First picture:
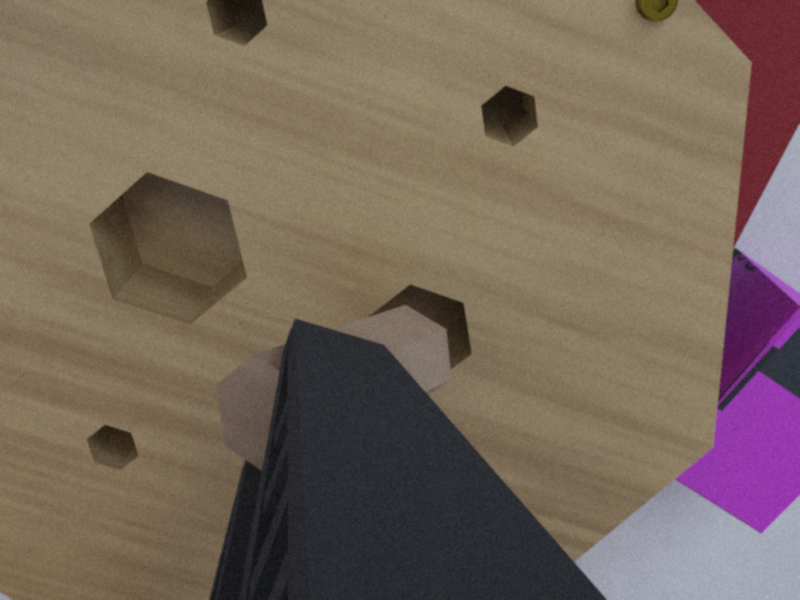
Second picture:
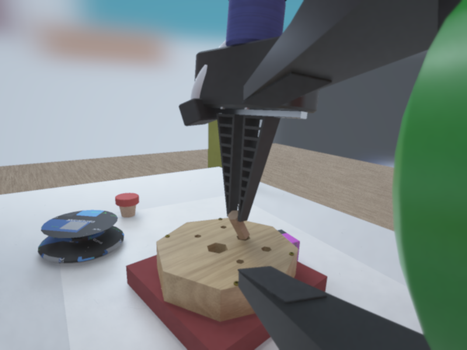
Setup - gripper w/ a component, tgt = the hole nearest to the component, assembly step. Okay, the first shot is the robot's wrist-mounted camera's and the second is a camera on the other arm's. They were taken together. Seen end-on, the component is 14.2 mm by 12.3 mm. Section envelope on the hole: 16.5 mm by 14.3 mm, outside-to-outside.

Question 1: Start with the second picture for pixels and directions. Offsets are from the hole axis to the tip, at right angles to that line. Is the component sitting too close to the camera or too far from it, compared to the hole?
Too close

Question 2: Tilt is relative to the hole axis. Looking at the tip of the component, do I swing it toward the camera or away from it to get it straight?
Toward

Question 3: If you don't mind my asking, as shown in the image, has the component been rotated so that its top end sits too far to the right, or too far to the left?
Its top end sits 21° too far to the left.

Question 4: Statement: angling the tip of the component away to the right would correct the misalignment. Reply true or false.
false
